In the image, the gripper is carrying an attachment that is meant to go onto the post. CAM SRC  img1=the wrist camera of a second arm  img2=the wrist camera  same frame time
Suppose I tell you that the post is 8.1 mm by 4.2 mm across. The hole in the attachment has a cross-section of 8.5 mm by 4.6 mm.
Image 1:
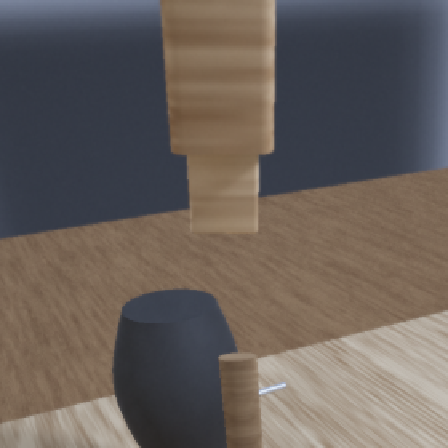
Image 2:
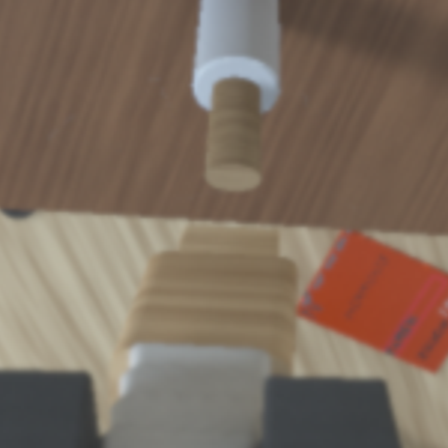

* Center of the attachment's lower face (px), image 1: [224, 224]
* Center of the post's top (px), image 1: [237, 356]
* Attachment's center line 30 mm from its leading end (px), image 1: [219, 52]
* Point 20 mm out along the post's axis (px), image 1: [230, 265]
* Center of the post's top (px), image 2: [232, 177]
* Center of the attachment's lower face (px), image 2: [231, 258]
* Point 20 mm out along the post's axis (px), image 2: [230, 246]
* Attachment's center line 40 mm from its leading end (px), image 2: [202, 393]
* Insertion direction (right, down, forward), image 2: [0.03, -0.67, 0.74]
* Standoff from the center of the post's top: 29.1 mm
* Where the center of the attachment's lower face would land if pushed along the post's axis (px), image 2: [235, 155]
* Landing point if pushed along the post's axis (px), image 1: [236, 363]

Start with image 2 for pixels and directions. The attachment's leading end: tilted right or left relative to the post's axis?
Right

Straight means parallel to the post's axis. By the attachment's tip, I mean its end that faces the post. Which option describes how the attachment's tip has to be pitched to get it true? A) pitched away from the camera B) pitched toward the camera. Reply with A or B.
B

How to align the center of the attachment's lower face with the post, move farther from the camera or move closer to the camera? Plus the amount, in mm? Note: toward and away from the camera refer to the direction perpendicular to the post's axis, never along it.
Farther, 3.4 mm

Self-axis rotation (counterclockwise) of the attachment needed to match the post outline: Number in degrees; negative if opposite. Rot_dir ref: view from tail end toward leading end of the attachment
-2

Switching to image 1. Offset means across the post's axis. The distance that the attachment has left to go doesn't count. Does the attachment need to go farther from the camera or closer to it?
Farther from the camera, by 3.3 mm.

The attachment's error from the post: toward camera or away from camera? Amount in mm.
Toward camera, 3.3 mm.
